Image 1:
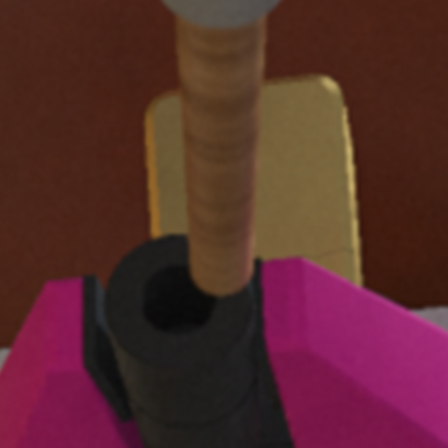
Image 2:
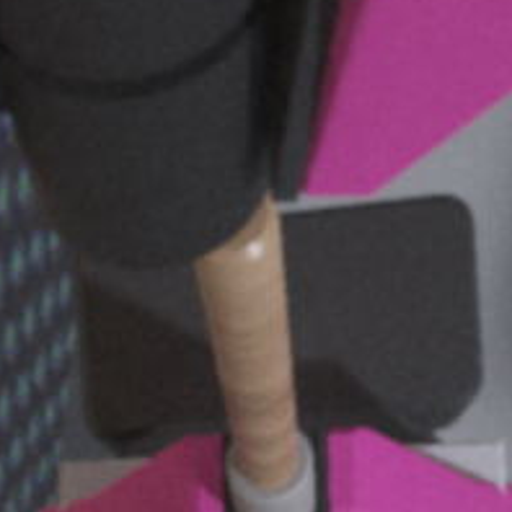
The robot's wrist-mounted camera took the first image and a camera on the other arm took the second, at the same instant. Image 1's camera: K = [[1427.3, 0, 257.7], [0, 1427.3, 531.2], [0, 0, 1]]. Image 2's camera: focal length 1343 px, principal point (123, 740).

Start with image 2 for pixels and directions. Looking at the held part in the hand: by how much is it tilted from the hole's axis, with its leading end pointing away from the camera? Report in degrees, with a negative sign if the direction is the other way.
-4
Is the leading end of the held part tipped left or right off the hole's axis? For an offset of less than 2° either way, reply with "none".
Left
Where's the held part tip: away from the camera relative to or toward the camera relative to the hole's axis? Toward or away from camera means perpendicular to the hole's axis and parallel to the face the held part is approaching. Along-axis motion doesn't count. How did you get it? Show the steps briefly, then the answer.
Leading end at (231, 216), hole at (152, 161)
Gap along the axis ≈ 5.2 mm
Pushed straight in, it lands at (228, 161)
Its miss has a component of 11.0 px toward the camera
Scale that way ≈ 16.63 px/mm
Offset = 11.0 / 16.63 = 0.7 mm
Final answer: Toward
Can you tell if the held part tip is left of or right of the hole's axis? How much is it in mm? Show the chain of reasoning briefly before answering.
Leading end at (231, 216), hole at (152, 161)
Gap along the axis ≈ 5.2 mm
Pushed straight in, it lands at (228, 161)
Its miss has a component of 75.4 px right
Scale that way ≈ 18.76 px/mm
Offset = 75.4 / 18.76 = 4.0 mm
Final answer: Right, 4.0 mm
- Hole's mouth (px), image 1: (178, 299)
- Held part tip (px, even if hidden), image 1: (221, 268)
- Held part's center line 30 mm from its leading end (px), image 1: (221, 92)
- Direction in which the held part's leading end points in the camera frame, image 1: [-0.02, 0.20, 0.98]
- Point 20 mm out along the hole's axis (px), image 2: (180, 341)
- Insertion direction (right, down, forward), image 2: [-0.12, -0.19, -0.97]
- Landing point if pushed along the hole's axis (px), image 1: (224, 294)
